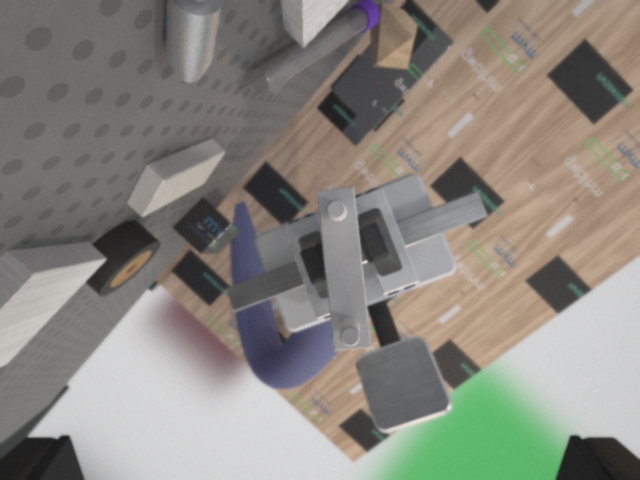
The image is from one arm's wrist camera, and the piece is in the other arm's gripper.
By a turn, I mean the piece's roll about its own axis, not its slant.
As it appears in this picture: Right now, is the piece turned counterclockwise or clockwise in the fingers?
clockwise
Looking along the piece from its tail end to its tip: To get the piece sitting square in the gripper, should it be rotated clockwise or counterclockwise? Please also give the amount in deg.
clockwise, 15.0°
